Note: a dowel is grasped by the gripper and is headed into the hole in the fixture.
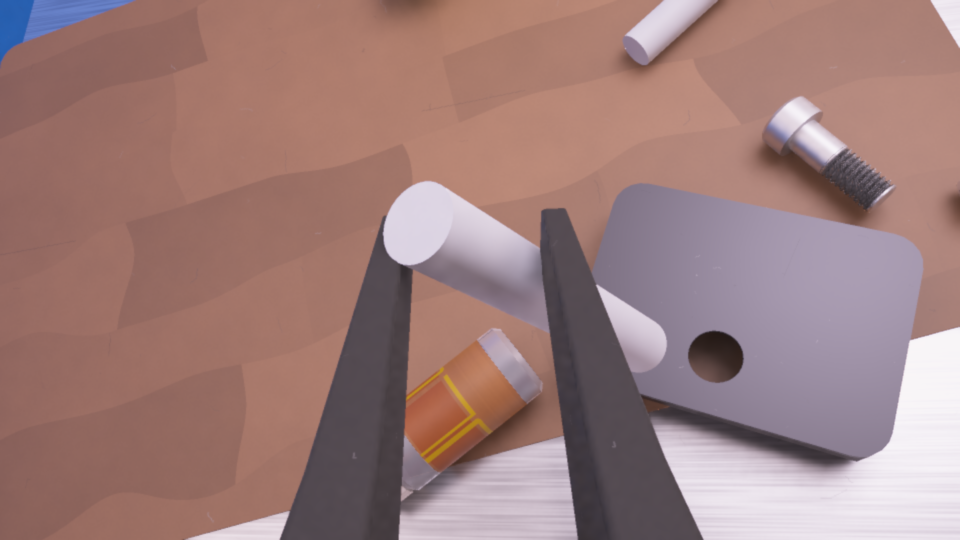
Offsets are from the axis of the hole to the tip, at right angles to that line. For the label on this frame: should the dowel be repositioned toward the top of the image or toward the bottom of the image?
Top
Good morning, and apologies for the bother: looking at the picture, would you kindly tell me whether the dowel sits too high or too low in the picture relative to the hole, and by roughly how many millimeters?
Too low, by 6.5 mm
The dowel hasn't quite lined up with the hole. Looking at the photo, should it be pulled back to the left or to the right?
It should be pulled back to the right.
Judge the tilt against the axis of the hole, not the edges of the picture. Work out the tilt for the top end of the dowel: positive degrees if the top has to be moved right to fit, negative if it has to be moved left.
+21°
